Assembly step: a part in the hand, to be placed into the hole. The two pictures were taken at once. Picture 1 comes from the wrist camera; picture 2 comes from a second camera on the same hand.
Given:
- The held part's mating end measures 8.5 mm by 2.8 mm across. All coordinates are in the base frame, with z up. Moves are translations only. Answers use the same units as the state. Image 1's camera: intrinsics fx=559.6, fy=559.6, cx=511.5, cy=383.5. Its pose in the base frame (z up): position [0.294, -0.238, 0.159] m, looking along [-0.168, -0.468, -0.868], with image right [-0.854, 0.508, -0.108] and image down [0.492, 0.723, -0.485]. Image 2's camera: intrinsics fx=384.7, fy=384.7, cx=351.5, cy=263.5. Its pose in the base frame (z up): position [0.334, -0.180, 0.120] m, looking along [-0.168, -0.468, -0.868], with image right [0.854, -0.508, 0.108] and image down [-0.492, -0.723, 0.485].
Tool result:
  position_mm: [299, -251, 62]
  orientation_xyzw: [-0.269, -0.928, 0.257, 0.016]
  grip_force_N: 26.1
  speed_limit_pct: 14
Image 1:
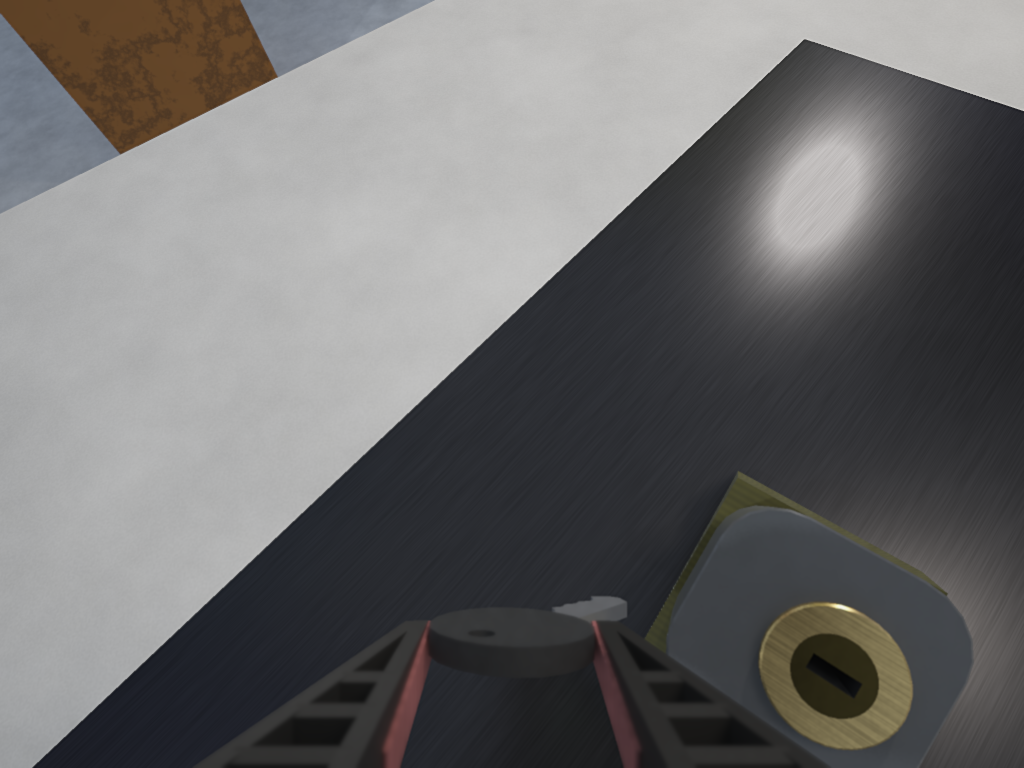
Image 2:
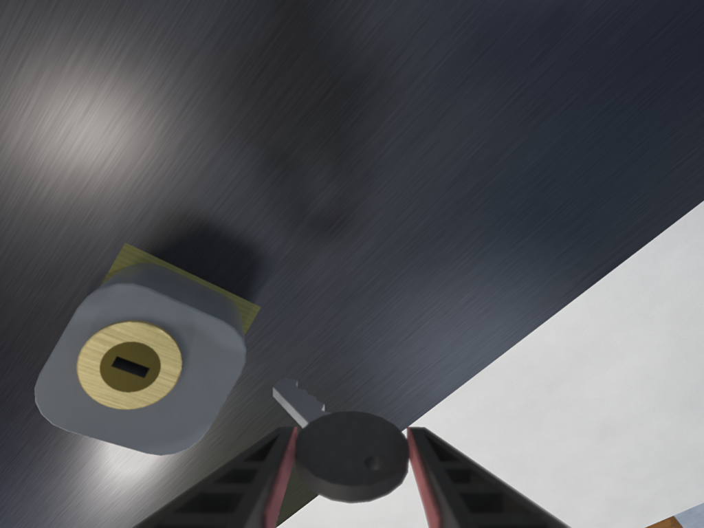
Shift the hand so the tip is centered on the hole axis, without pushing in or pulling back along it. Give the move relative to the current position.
[-26, 31, 4]

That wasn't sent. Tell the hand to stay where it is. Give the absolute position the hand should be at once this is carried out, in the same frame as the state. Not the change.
[299, -251, 62]
